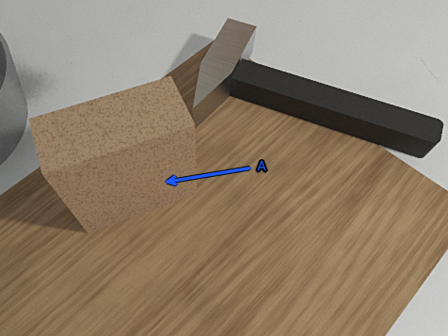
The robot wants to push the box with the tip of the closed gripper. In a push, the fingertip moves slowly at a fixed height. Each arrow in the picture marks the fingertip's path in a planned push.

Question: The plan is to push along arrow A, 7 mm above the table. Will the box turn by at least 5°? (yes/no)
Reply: no

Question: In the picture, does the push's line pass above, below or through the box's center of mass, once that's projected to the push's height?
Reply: Through it

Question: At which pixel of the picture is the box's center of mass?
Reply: (125, 162)

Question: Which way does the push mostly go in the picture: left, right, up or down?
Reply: left

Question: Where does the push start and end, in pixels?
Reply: From (249, 168) to (167, 181)
